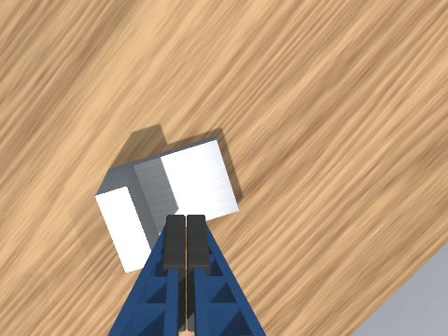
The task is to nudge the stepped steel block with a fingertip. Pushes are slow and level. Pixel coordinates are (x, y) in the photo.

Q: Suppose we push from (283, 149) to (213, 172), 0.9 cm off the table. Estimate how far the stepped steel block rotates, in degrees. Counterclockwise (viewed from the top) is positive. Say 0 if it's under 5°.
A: 0
